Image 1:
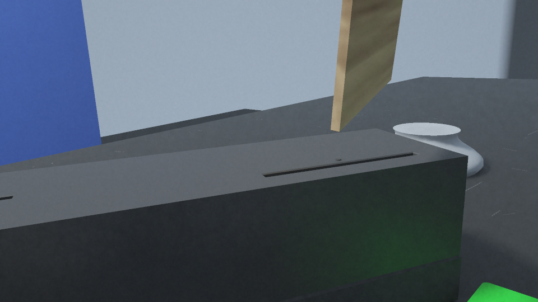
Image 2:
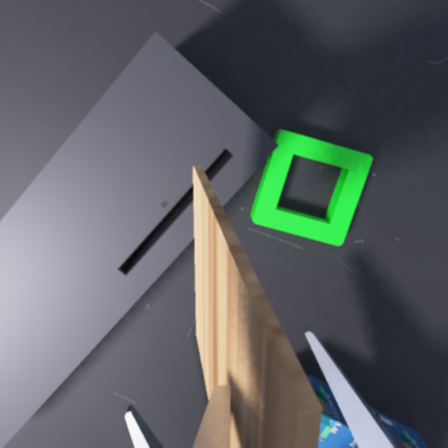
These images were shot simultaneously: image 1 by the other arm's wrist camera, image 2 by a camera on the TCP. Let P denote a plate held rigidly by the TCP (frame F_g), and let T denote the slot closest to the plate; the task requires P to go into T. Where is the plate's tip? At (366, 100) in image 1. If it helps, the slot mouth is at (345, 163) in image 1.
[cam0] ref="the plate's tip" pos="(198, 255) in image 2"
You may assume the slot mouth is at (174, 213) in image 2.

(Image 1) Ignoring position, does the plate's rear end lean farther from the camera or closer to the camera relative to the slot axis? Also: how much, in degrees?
closer, 9 degrees
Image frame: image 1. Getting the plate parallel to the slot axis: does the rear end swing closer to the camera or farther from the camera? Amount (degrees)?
farther, 9 degrees
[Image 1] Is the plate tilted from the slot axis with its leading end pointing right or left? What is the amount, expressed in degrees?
left, 5 degrees
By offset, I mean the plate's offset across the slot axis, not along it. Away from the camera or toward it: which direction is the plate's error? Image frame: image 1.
Toward the camera.
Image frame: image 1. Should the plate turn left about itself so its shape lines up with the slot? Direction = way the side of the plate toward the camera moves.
yes
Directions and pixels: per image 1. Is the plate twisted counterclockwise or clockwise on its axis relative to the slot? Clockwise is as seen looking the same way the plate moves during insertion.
counterclockwise
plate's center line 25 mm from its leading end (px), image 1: (377, 13)
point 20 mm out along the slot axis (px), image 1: (346, 104)
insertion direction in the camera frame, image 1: [0.04, 0.97, 0.25]
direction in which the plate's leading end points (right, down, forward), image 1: [-0.02, 0.91, 0.42]
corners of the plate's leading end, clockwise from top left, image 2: (193, 165), (201, 165), (203, 332), (196, 333)
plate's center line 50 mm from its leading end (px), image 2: (229, 371)
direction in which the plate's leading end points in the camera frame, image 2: [-0.15, -0.33, 0.93]
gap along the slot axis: 22.5 mm
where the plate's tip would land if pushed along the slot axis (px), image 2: (199, 233)
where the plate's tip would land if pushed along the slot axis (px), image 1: (364, 172)
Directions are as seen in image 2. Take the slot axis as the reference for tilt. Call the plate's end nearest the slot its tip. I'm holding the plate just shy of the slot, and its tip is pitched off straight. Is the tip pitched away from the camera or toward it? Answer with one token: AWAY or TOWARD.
TOWARD
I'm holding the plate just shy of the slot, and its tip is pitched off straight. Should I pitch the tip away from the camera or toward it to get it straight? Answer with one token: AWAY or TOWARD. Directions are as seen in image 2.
AWAY
